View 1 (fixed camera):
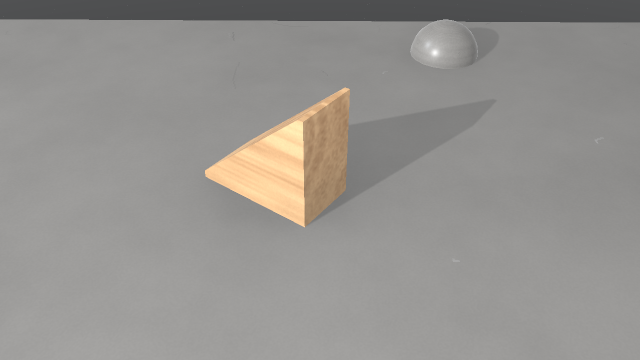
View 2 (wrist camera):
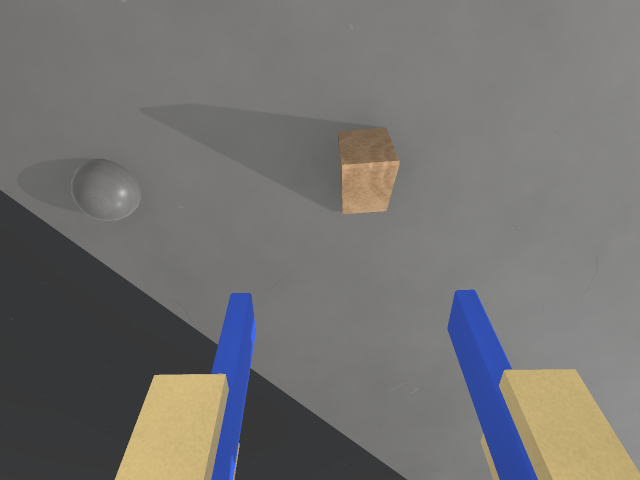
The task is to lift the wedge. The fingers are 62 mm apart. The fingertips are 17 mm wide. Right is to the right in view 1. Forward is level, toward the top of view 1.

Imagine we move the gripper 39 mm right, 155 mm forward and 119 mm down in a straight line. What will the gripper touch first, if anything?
Nothing
